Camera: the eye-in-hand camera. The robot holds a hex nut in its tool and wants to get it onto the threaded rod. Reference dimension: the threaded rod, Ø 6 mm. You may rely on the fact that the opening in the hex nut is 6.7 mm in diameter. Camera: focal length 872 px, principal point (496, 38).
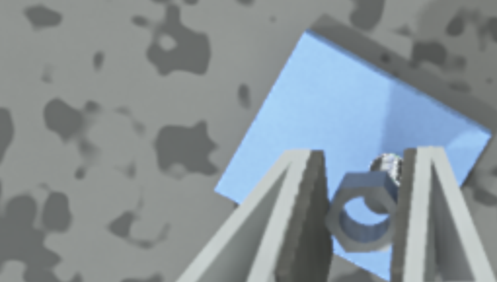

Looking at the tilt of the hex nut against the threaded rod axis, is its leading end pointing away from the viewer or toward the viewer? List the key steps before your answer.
Leading end at (368, 202)
10 mm back along its center line: (360, 238)
If it were straight, that would be at (362, 230)
The difference has a component of 8.1 px away from the viewer
At about 7.46 px/mm, that's 8.1 / 7.46 = 1.1 mm
Its rear end leans asin(1.1 / 10) = 6° that way, so its leading end points toward the viewer
So: toward
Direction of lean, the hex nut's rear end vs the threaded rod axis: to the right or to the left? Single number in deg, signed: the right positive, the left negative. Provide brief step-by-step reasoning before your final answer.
Leading end at (368, 202)
10 mm back along its center line: (360, 238)
If it were straight, that would be at (362, 230)
The difference has a component of 0.2 px to the left
At about 7.92 px/mm, that's 0.2 / 7.92 = 0.0 mm
Its rear end leans asin(0.0 / 10) = 0° that way
So: 0
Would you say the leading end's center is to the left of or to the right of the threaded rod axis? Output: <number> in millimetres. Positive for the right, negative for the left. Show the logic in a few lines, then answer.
Leading end at (368, 202), threaded rod at (383, 196)
Gap along the axis ≈ 2.5 mm
Pushed straight on, it lands at (370, 196)
Its miss has a component of 12.9 px to the left
Scale that way ≈ 7.12 px/mm
Offset = 12.9 / 7.12 = 1.8 mm
So: -1.8
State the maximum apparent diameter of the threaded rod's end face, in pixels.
41
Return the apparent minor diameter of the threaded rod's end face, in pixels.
39
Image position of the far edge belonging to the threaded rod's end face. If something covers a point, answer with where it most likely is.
(379, 215)
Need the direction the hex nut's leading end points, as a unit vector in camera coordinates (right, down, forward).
[-0.03, -0.27, 0.96]
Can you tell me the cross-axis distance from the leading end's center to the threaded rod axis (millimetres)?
1.8
